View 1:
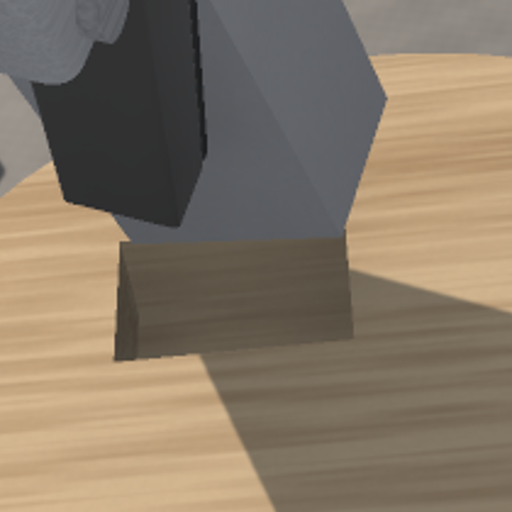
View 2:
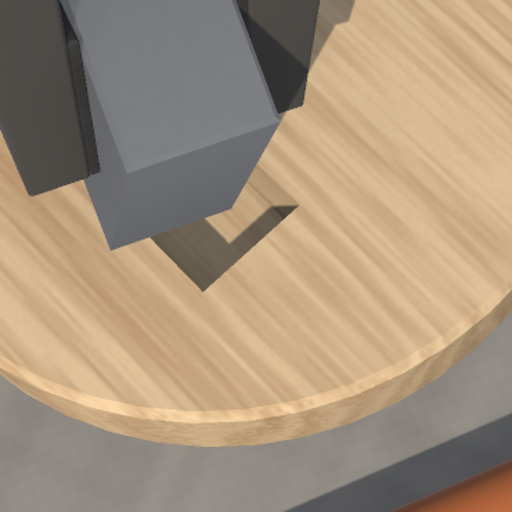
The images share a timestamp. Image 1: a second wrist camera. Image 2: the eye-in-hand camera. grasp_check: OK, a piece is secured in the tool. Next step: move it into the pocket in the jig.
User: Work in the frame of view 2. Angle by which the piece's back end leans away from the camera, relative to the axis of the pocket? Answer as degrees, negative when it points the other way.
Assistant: -14

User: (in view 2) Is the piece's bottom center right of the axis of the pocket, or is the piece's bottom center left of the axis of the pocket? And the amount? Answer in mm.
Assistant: 4.6 mm left

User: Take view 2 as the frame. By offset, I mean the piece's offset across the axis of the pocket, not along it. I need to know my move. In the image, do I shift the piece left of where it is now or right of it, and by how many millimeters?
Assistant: Right of it, 4.6 mm

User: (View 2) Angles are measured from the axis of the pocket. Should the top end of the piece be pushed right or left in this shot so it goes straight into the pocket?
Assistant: Left.

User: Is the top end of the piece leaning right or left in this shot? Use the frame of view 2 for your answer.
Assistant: Right.

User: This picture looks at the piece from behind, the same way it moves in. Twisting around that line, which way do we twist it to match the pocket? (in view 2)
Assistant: Counterclockwise.

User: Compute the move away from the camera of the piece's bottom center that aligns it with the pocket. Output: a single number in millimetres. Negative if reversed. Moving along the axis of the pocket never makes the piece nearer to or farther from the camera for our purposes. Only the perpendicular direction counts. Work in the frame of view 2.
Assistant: -2.4

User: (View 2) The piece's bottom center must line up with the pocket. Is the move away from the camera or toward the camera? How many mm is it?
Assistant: 2.4 mm toward

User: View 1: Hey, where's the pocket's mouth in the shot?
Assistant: (232,288)

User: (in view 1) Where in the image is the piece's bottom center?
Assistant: (260,176)

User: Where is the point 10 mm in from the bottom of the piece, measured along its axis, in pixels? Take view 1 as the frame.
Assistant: (213,98)

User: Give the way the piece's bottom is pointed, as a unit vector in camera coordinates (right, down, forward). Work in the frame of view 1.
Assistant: [0.39, 0.45, 0.80]

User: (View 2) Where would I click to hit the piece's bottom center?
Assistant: (138,145)

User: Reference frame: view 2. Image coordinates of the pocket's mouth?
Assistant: (192,189)

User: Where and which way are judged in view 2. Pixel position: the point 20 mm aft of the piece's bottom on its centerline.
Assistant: (152,82)

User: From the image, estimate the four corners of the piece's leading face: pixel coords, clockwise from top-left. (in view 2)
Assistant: (49,81), (164,45), (225,207), (112,246)

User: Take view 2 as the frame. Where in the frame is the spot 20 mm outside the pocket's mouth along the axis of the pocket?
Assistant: (167,108)

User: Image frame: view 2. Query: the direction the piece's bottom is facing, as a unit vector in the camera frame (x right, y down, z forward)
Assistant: [-0.16, 0.00, 0.99]

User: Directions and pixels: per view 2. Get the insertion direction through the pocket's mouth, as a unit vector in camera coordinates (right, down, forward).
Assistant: [0.10, 0.17, 0.98]

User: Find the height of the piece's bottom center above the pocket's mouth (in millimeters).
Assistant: 10.5

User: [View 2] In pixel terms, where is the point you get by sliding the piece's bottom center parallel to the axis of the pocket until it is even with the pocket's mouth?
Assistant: (153,185)

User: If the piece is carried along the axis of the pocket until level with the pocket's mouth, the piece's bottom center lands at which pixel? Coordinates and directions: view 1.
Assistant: (273,261)
